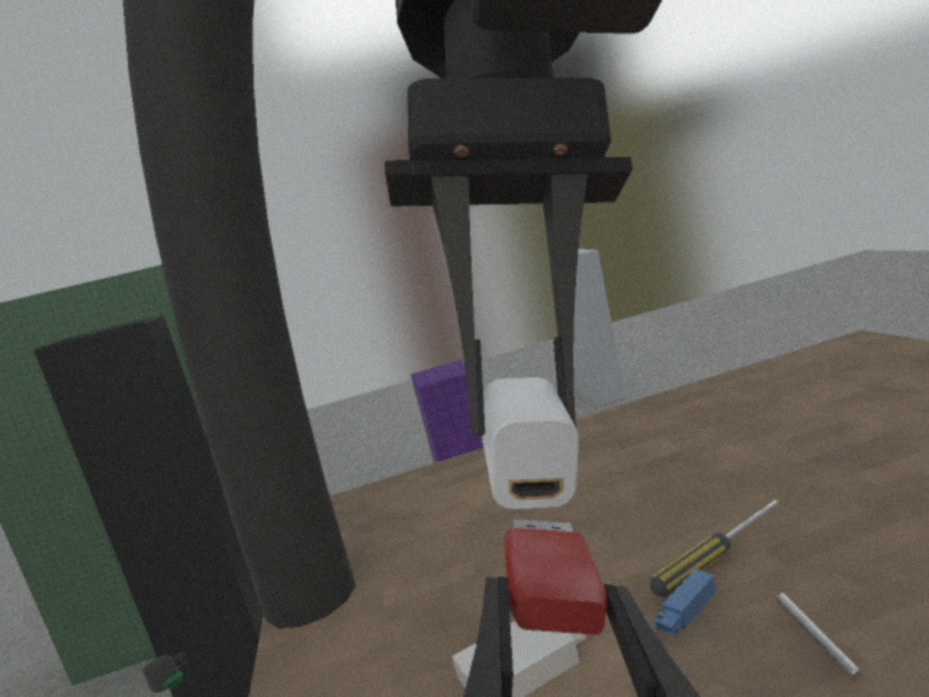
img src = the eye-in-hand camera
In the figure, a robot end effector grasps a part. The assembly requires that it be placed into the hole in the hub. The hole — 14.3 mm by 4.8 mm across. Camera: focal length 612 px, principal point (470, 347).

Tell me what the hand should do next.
Swing the part's back end 13° away from the viewer, pivoting on its tip. Turn it 4° anticlockwise, as seen from its back end. Shift the part 2 mm to the right and 4 mm away from the viewer. Then push it straight in.
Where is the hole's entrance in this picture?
(536, 489)
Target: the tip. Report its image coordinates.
(541, 529)
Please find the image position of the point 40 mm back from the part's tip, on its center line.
(559, 609)
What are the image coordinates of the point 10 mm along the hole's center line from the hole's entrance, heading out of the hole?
(542, 507)
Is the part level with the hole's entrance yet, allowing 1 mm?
no
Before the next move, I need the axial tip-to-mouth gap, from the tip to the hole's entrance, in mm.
26 mm
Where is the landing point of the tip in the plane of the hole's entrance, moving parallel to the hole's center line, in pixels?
(525, 478)
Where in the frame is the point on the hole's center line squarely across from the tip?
(553, 541)
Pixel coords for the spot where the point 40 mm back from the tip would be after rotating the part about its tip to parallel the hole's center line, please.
(577, 650)
